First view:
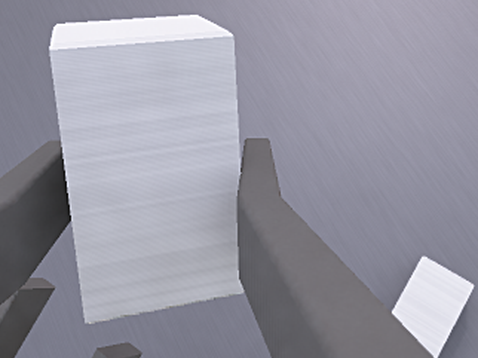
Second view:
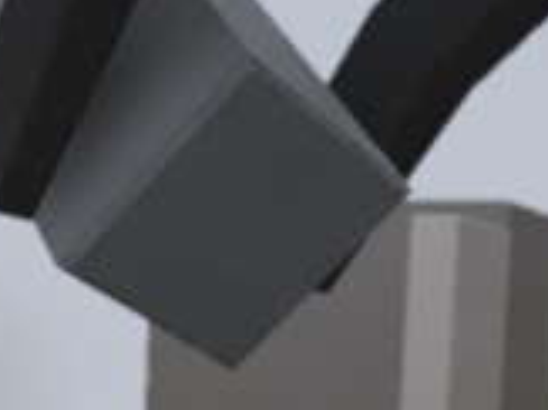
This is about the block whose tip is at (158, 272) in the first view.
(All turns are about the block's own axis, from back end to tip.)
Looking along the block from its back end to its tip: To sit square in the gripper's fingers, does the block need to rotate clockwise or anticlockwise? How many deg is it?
clockwise, 17 degrees
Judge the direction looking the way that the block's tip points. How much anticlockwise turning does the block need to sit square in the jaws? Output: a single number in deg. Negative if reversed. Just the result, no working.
-17
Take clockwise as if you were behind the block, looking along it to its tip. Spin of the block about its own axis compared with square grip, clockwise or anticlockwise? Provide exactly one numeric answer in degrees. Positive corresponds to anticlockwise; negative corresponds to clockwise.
+17
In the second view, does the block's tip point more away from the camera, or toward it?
toward
